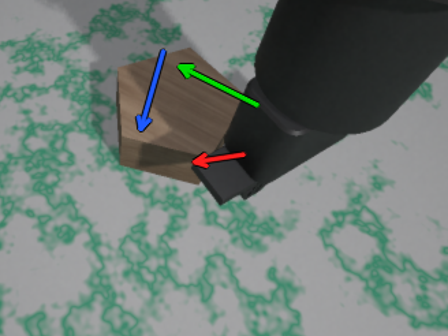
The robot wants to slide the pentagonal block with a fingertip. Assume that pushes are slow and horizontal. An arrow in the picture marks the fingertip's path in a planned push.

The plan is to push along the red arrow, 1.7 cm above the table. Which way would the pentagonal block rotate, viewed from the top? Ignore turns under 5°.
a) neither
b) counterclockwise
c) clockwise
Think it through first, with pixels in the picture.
The push goes from (243, 154) to (194, 162).
In the picture, it goes mostly left.
The center of mass is at (173, 115).
The push's line passes below the center of mass.
Pushing left, below the center of mass, turns it clockwise.
Answer: c
